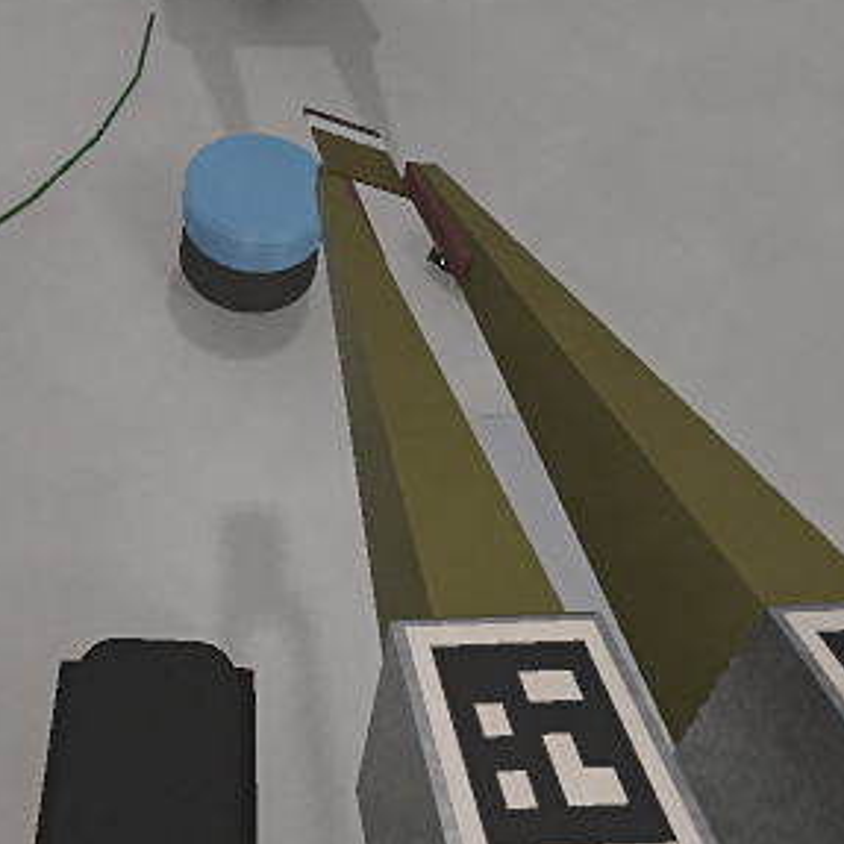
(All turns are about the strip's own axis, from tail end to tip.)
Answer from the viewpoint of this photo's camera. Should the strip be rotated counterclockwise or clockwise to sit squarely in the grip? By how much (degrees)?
Counterclockwise, 21 deg
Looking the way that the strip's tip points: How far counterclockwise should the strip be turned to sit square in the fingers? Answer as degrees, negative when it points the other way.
+21
